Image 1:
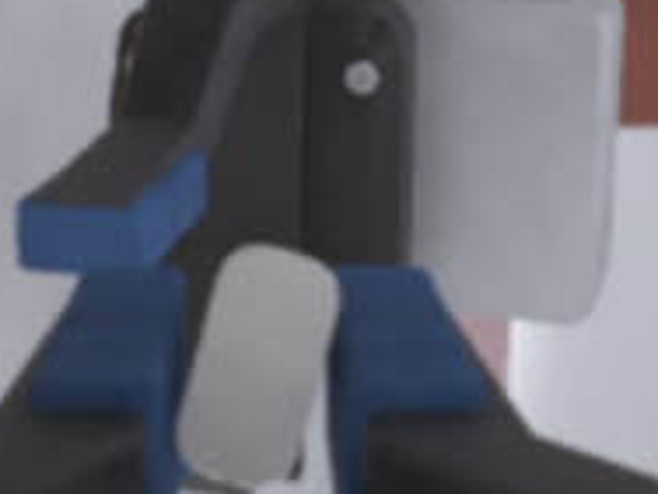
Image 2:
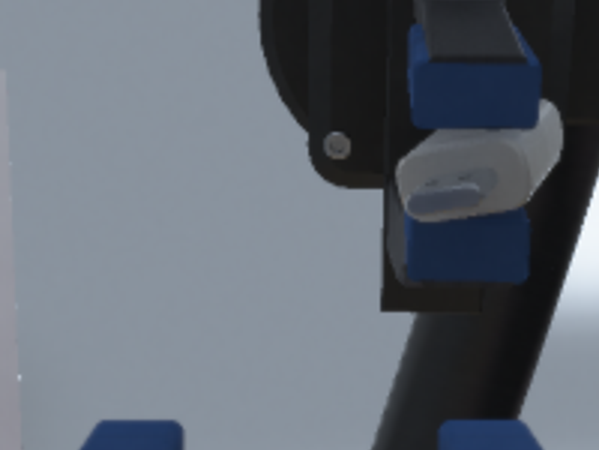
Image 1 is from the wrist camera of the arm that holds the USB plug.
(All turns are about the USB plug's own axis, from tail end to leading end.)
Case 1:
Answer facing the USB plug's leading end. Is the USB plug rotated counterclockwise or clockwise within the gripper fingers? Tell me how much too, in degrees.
Counterclockwise, 16°
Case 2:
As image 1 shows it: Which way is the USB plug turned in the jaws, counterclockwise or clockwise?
Clockwise
